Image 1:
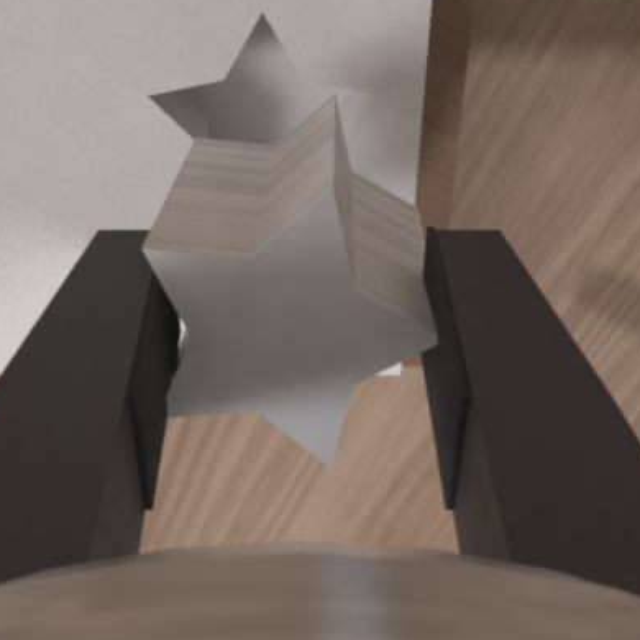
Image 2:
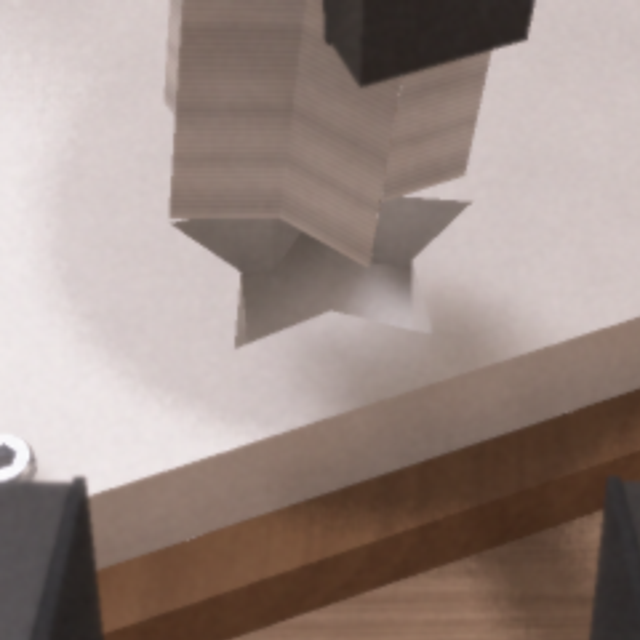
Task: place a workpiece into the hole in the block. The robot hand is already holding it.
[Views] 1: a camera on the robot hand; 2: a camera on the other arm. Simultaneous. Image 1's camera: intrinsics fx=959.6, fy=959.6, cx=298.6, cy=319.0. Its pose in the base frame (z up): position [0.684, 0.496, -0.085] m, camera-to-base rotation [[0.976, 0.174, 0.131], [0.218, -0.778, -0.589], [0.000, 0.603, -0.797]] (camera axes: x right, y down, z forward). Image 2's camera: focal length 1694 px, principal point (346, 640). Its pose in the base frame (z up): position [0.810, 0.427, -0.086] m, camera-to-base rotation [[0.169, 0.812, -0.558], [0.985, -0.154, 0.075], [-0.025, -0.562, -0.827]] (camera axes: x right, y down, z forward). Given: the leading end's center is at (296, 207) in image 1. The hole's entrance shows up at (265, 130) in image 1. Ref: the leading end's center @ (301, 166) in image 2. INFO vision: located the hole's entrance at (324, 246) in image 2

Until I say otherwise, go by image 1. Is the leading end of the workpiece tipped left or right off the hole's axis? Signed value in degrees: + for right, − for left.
3
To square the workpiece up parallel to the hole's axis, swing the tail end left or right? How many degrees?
right, 3°
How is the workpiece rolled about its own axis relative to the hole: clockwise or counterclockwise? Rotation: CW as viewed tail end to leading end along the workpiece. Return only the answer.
clockwise
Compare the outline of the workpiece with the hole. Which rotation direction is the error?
Clockwise
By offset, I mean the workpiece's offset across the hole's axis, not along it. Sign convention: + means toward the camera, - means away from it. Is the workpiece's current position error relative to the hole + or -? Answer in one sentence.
The error is -.
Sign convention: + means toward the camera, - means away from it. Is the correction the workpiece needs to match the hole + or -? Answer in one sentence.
The correction is +.
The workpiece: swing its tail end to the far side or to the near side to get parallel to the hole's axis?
far side
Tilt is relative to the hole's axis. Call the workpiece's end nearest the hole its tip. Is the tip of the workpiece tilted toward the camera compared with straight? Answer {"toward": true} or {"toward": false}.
{"toward": false}
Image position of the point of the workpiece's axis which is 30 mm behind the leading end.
(283, 322)
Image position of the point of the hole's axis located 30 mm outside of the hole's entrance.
(256, 262)
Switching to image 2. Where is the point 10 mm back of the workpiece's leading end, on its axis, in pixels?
(315, 60)
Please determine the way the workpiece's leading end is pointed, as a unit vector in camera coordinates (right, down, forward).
[-0.13, 0.64, 0.76]
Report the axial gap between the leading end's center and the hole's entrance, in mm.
13.6 mm
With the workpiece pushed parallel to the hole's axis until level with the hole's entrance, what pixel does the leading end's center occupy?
(308, 284)
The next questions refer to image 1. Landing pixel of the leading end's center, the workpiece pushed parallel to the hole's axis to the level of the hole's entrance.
(297, 153)
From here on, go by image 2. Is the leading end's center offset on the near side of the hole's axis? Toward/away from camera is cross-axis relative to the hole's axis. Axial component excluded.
yes
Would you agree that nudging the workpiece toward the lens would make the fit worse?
Yes
